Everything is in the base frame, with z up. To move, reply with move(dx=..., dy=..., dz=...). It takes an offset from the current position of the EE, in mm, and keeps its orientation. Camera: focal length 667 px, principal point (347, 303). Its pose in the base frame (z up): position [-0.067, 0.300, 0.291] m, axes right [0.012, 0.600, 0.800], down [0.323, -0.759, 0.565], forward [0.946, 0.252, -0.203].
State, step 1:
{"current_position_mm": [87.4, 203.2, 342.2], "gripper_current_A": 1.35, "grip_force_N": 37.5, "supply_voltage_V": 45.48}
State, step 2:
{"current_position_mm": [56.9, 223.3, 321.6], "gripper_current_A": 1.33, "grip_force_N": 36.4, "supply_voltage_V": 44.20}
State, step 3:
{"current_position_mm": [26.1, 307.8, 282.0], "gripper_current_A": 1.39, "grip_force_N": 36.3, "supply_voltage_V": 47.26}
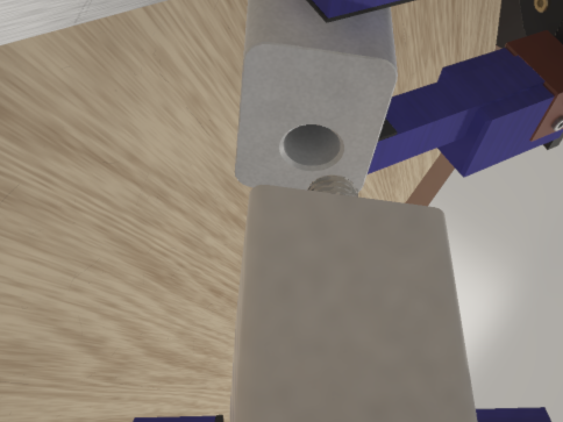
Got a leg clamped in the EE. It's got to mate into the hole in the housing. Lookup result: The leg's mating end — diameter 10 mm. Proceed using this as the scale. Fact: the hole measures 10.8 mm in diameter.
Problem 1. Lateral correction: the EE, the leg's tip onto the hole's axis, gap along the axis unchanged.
move(dx=-4.4, dy=-1.4, dz=-3.3)
